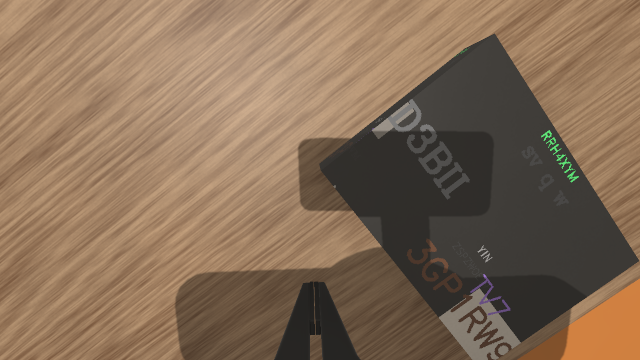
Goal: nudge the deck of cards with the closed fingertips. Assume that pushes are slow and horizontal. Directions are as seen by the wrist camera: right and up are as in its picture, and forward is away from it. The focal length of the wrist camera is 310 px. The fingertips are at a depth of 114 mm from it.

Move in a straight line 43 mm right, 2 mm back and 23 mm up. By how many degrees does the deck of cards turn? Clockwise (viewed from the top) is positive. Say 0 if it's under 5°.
0

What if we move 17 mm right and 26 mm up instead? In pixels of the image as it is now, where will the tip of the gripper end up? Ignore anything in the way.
[361, 217]
